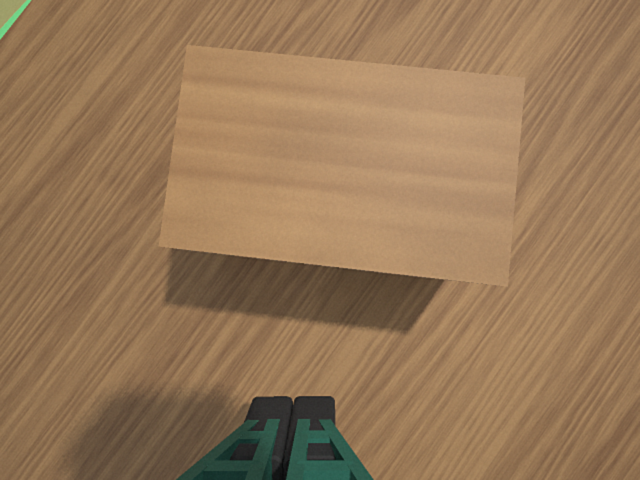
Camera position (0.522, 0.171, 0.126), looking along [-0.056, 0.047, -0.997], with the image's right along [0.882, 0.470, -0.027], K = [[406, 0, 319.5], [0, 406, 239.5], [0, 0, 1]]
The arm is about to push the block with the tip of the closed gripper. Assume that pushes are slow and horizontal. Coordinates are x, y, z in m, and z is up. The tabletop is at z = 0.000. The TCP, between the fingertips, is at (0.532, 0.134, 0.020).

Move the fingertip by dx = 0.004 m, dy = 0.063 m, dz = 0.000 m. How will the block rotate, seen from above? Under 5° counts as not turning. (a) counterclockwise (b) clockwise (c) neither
a

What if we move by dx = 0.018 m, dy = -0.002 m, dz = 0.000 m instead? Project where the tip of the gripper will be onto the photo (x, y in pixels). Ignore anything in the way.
(352, 457)
